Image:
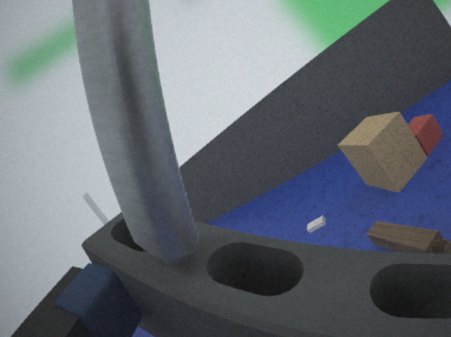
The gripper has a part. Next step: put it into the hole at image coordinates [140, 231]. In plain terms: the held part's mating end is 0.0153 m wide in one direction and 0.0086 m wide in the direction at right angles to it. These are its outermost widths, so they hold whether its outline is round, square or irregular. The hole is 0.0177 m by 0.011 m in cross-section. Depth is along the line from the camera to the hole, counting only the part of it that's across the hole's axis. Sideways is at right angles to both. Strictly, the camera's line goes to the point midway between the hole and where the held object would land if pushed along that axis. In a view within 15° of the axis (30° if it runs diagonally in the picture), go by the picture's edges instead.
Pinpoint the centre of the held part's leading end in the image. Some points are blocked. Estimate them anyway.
(170, 252)
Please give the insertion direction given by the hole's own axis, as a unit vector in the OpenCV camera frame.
[0.12, 0.94, 0.33]
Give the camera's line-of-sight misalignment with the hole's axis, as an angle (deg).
57
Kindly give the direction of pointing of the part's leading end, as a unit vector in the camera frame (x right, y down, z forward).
[0.11, 0.95, 0.30]
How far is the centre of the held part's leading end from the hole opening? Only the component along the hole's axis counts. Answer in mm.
0.4 mm
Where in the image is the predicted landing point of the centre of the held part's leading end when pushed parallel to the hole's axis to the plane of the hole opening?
(171, 254)
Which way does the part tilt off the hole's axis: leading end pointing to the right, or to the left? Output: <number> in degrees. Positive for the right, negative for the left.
-1
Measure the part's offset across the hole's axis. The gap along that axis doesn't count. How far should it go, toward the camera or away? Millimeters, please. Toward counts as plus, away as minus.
-11.8 mm
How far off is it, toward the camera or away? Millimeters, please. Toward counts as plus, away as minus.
+11.8 mm
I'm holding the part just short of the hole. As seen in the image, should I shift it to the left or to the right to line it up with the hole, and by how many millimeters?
To the left, 4.0 mm
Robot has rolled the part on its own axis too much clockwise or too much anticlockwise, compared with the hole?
clockwise
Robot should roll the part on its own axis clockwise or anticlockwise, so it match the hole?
anticlockwise
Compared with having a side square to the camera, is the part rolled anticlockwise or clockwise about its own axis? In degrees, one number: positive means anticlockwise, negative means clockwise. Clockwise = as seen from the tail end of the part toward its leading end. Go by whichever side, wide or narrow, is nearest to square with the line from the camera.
32
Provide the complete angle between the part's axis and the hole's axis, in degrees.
2
